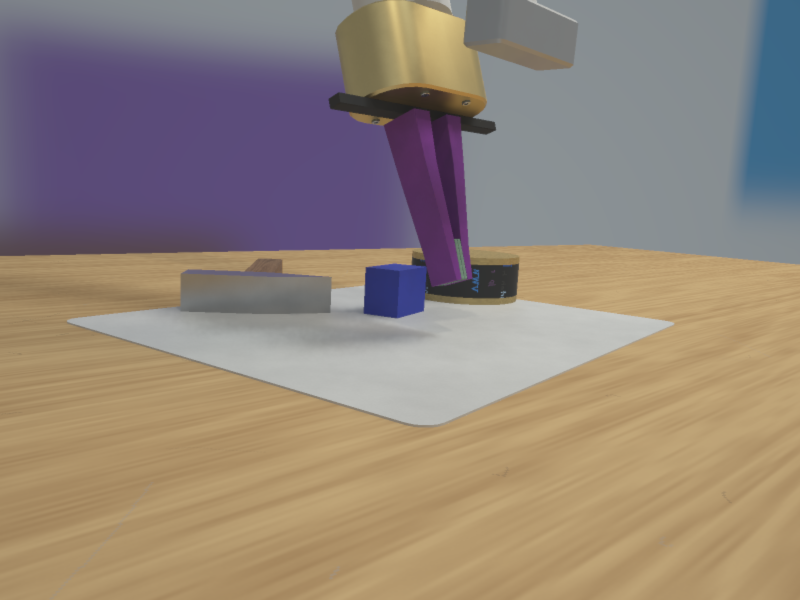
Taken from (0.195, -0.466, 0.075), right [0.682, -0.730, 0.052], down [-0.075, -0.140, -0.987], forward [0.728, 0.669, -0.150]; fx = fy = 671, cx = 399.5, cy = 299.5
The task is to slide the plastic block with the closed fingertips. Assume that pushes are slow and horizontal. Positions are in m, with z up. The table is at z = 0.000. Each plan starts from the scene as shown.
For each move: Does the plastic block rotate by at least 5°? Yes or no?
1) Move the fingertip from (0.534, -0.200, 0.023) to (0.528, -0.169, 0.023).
Yes
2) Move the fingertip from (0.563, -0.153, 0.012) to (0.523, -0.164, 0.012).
No
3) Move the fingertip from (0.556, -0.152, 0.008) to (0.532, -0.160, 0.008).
No
